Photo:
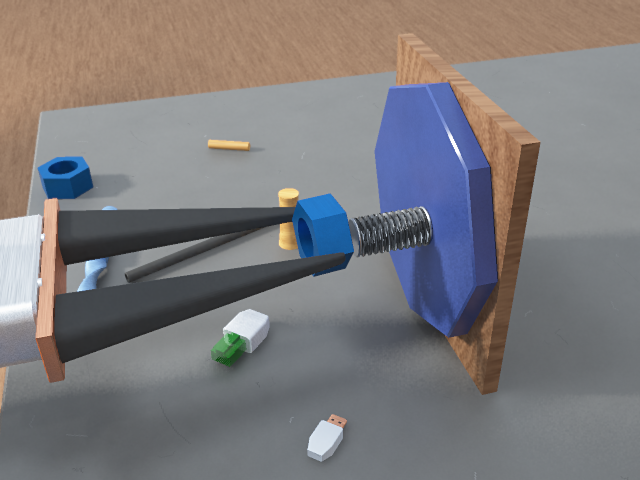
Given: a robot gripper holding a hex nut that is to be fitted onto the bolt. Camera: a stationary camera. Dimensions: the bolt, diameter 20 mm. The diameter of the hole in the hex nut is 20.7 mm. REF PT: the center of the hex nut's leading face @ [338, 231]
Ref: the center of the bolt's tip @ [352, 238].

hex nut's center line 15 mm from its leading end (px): [309, 238]
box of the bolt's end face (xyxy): [347, 219, 358, 256]
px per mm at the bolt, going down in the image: 2.1
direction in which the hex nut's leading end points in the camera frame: [0.93, -0.23, 0.30]
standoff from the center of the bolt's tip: 6 mm
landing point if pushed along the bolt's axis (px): [351, 228]
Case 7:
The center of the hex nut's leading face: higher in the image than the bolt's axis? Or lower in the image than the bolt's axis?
higher
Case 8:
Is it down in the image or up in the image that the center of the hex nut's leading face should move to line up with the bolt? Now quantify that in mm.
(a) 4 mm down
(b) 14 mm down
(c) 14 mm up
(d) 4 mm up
a
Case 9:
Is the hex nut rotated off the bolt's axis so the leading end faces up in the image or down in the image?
up
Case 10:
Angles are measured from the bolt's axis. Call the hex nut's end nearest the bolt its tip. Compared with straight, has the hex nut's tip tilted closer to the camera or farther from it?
Farther from the camera.
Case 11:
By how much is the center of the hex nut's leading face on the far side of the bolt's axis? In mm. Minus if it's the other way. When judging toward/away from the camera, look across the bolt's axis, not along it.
0
